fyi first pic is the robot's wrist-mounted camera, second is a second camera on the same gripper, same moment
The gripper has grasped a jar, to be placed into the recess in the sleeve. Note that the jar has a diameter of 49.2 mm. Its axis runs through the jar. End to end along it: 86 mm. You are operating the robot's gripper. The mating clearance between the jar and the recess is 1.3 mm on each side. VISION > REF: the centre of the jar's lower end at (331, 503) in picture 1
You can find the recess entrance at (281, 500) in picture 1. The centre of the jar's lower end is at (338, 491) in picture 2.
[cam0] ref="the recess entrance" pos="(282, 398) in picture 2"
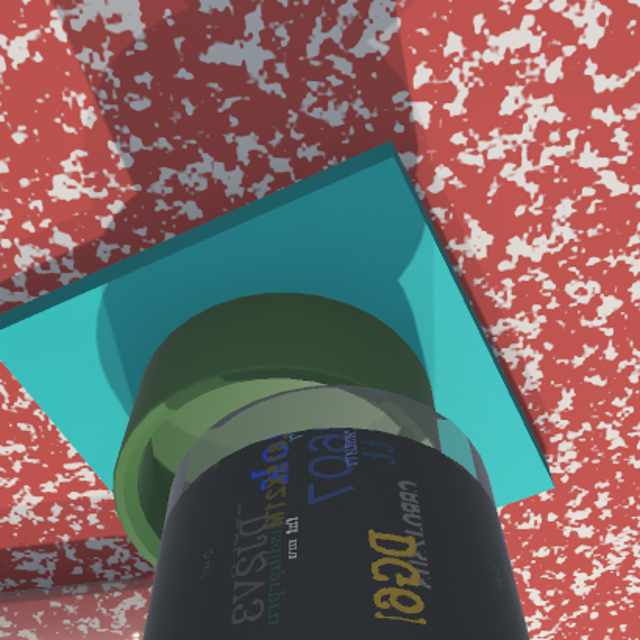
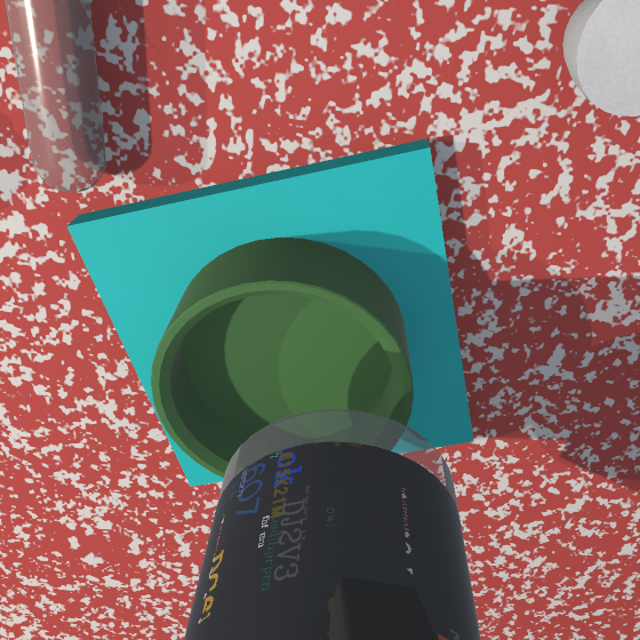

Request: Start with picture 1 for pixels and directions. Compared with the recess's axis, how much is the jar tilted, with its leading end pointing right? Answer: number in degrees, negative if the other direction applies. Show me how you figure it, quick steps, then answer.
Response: Leading end at (331, 503)
20 mm back along its center line: (335, 611)
If it were straight, that would be at (330, 610)
The difference has a component of 4.4 px right
At about 7.36 px/mm, that's 4.4 / 7.36 = 0.6 mm
Its back end leans asin(0.6 / 20) = 2° that way, so its leading end points left
Final answer: -2
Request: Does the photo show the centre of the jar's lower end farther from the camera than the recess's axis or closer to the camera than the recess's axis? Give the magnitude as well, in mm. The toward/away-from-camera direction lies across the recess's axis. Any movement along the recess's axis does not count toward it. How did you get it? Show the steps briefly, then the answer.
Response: Picture 1: leading end at (331, 503), recess at (281, 500)
Picture 2: leading end at (338, 491), recess at (282, 398)
Let g be the gap along the axis, d the offset away from picture 1's camera, and s the offset to the right in picture 1
s ≈ 8.4 mm
In picture 1 it looks -0.1 mm out along the axis: 0.71 g + 0.71 d - 0.03 s = -0.1
In picture 2 it looks 14.9 mm across the axis (right is positive): -0.99 d - 0.11 s = 14.9
Solving: g = 16.2 mm, d = -16.0 mm
Final answer: Closer, 16.0 mm
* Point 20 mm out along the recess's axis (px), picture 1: (274, 592)
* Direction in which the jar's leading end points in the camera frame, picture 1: [-0.06, -0.50, 0.86]
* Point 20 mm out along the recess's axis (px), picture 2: (273, 459)
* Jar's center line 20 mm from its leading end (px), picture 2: (335, 571)
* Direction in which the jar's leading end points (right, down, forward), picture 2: [0.02, -0.54, 0.84]
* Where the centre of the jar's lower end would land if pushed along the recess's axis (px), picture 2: (339, 441)
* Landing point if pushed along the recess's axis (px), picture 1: (332, 433)
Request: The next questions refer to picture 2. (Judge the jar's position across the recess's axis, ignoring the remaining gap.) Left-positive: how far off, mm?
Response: -14.1 mm
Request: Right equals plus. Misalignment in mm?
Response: 14.1 mm
